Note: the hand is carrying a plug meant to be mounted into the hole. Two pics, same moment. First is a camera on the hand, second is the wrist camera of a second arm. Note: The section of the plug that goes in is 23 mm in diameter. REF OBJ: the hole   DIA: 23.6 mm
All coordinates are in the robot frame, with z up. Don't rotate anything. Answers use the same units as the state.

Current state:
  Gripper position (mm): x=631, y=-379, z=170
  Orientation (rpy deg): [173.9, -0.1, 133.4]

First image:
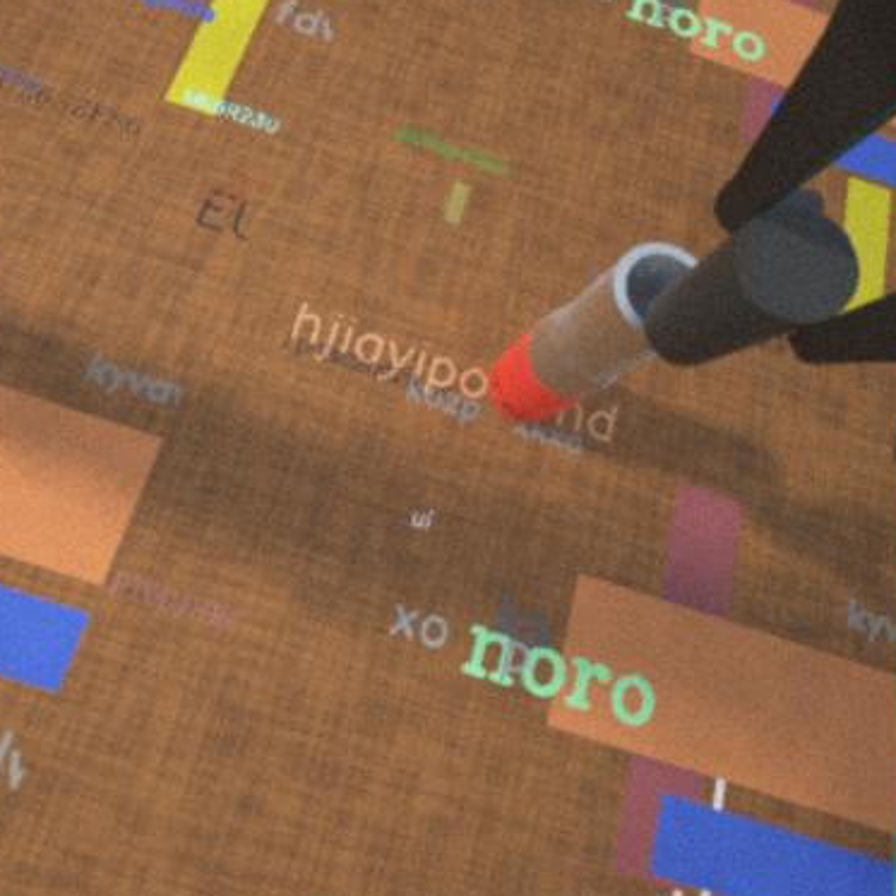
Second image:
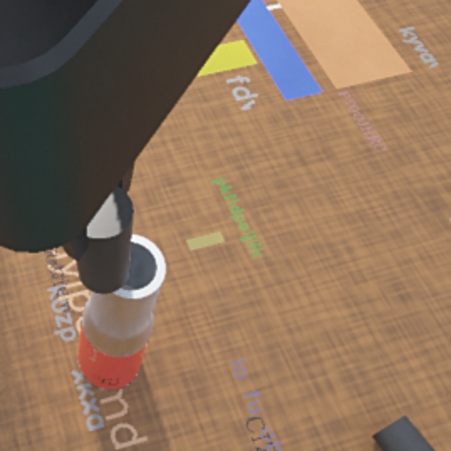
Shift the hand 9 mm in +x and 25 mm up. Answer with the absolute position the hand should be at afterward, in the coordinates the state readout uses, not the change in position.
x=640, y=-379, z=195
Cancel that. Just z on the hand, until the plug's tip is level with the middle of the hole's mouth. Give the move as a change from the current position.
x=0, y=0, z=-9
